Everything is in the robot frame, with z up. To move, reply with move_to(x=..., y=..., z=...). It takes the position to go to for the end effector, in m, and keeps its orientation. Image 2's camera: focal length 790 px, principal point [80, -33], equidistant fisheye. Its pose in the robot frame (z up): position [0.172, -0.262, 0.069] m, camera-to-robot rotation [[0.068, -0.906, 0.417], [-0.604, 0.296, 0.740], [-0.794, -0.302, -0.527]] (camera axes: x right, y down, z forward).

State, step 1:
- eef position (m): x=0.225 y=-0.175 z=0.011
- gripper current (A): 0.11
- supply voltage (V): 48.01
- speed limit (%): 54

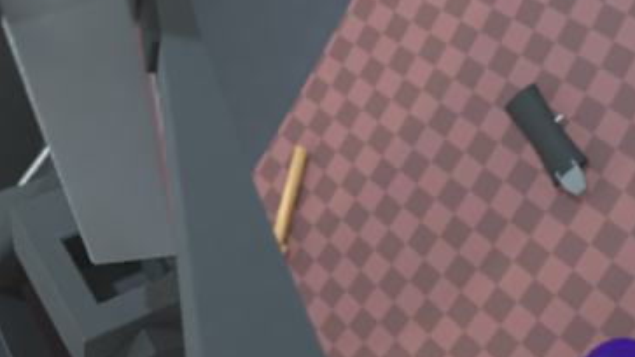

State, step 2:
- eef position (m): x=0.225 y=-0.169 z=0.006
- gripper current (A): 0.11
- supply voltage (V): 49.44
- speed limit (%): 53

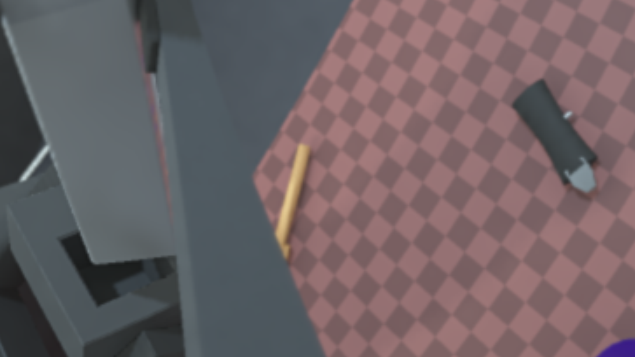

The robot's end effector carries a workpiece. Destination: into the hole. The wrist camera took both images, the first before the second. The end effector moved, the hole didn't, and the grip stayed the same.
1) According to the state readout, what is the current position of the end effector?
x=0.225 y=-0.169 z=0.006
